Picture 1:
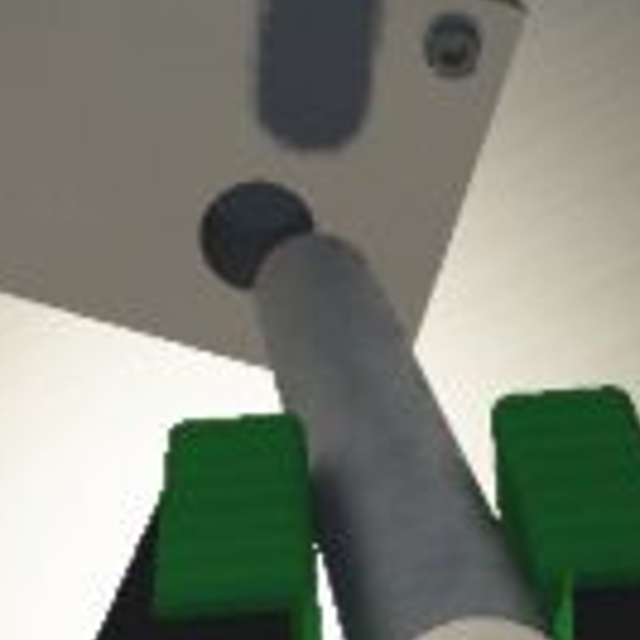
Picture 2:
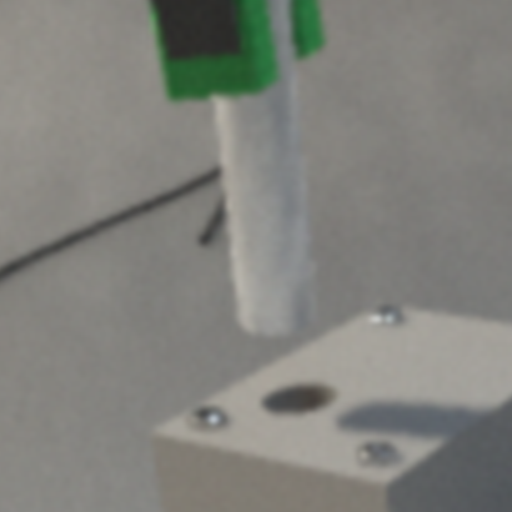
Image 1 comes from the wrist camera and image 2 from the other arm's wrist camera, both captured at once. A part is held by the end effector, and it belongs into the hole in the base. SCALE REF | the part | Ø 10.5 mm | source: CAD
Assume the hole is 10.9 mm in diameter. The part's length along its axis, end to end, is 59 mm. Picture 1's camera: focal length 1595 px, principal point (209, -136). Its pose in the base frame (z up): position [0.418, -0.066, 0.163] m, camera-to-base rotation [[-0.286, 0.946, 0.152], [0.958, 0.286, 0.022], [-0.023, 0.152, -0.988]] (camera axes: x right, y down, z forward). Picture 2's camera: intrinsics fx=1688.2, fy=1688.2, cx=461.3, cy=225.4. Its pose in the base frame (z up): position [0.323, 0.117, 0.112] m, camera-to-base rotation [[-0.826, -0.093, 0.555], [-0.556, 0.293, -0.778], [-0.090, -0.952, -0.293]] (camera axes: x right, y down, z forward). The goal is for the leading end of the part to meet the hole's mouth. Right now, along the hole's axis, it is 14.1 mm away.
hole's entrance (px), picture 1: (257, 237)
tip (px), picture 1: (314, 294)
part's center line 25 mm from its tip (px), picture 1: (363, 420)
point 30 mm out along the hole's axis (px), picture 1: (260, 390)
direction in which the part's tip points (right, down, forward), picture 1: [-0.07, -0.08, 0.99]
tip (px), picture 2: (278, 317)
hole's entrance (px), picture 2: (299, 398)
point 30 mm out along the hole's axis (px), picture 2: (273, 195)
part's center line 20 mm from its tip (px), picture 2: (264, 181)
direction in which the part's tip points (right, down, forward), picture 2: [0.05, 0.92, 0.39]
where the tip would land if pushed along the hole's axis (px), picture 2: (290, 412)
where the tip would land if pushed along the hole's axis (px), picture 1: (308, 230)
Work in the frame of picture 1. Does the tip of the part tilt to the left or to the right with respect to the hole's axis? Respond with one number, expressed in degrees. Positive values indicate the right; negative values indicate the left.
-5
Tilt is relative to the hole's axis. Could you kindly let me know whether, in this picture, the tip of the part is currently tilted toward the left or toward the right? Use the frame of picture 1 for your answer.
The tip is tilted toward the left.
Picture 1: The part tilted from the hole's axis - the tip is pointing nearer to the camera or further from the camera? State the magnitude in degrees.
4 degrees further
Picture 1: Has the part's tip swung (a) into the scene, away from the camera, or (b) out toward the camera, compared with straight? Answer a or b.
a
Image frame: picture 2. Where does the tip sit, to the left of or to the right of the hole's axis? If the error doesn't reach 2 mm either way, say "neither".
neither
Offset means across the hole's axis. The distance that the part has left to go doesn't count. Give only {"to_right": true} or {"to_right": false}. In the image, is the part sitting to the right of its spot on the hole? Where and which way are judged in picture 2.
{"to_right": false}
